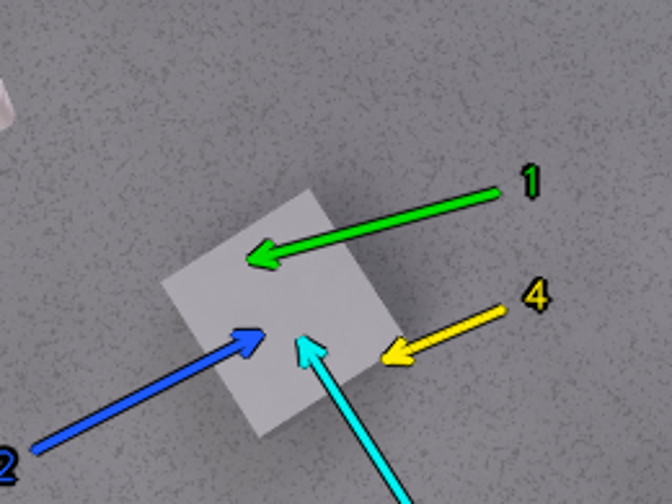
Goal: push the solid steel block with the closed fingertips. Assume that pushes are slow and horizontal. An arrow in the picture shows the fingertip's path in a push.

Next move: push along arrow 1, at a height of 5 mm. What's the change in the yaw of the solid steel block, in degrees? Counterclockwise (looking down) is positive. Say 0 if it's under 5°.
47
